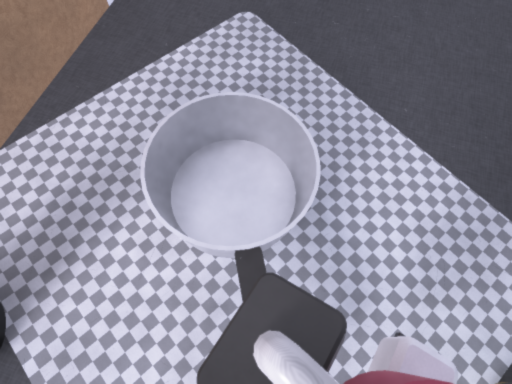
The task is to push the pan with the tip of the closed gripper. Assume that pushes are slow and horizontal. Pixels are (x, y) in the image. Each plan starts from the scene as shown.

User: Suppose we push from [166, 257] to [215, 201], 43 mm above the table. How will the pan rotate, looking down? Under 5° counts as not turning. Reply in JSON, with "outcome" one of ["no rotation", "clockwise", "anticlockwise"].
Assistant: {"outcome": "no rotation"}

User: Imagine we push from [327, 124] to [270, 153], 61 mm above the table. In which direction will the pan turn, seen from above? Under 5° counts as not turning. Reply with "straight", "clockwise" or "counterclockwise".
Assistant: straight
